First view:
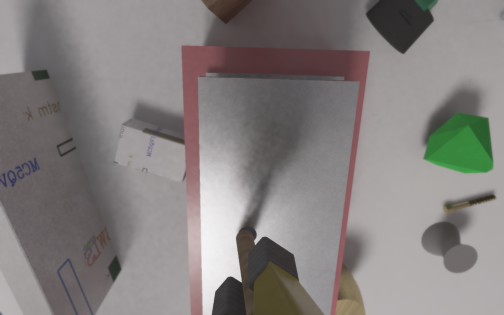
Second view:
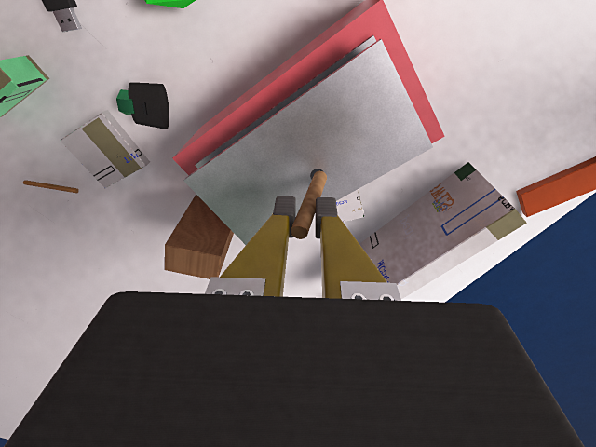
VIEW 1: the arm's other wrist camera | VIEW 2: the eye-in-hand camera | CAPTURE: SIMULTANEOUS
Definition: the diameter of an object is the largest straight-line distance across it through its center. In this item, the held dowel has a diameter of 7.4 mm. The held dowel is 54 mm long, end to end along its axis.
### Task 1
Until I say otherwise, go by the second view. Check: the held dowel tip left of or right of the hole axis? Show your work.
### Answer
Tip at (320, 176), hole at (317, 175)
Gap along the axis ≈ 0.7 mm
Pushed straight in, it lands at (320, 176)
Its miss has a component of 2.9 px right
Scale that way ≈ 1.83 px/mm
Offset = 2.9 / 1.83 = 1.6 mm
Answer: Right

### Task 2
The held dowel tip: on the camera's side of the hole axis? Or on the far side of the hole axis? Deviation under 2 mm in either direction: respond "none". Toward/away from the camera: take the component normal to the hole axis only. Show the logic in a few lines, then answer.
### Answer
The second view: tip at (320, 176), hole at (317, 175)
The first view: tip at (244, 237), hole at (247, 234)
Let g be the gap along the axis, d the offset away from the second view's camera, and s the offset to the right in the second view
s ≈ 1.6 mm
In the second view it looks 0.8 mm out along the axis: 0.43 g + 0.9 d - 0.01 s = 0.8
In the first view it looks 1.3 mm out along the axis: 0.52 g - 0.44 d + 0.74 s = 1.3
Solving: g = 0.7 mm, d = 0.6 mm
Answer: none
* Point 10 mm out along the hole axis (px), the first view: (247, 248)
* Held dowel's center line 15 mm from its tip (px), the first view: (247, 253)
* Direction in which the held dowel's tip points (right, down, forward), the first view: [-0.11, -0.16, 0.98]
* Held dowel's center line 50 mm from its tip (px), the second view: (300, 227)
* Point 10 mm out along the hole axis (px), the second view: (317, 183)
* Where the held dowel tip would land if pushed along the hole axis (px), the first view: (244, 237)
